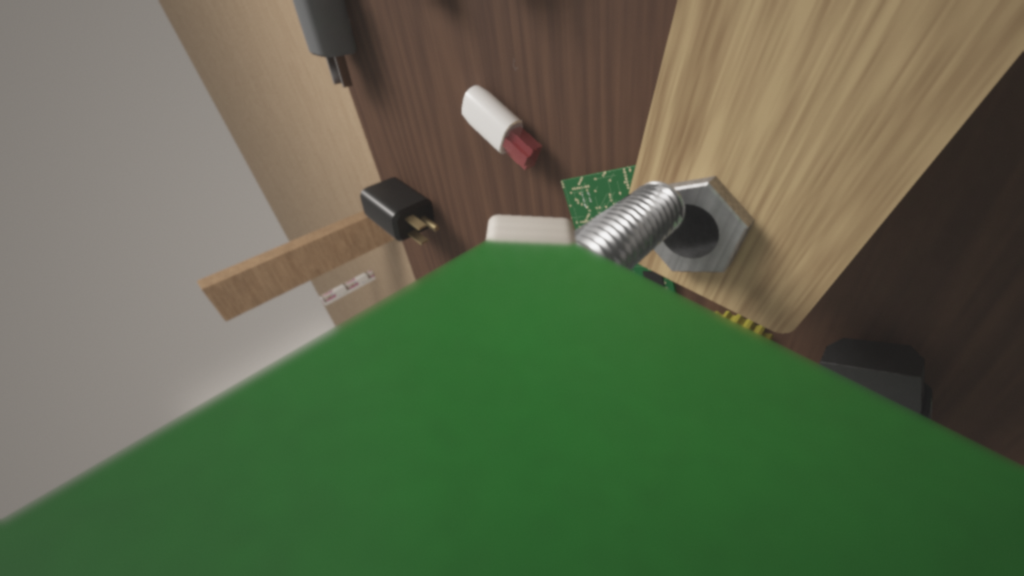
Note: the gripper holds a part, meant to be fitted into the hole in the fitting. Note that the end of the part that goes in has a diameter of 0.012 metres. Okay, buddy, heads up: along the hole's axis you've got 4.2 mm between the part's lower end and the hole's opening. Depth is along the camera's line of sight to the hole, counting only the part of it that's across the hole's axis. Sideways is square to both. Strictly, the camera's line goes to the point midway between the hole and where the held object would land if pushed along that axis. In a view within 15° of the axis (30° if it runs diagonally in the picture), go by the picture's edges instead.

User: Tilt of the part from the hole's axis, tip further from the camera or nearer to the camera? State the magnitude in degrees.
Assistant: 0 degrees
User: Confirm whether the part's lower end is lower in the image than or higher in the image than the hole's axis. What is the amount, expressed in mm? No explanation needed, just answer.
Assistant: higher, 8 mm
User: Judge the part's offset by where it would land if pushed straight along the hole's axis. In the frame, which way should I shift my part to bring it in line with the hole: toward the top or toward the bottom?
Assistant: bottom
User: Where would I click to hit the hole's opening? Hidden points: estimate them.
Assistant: (687, 232)
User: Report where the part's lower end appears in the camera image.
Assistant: (658, 207)
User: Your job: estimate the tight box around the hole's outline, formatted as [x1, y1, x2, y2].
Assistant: [659, 204, 719, 258]
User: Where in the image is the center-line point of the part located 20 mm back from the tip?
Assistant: (605, 248)
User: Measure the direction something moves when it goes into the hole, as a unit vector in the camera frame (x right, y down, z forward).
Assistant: [0.69, -0.49, 0.53]
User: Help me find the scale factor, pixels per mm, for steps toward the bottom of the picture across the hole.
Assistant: 4.6
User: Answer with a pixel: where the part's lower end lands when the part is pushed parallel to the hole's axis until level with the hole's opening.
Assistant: (667, 200)
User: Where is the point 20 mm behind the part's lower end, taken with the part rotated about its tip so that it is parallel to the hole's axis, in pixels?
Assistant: (605, 248)
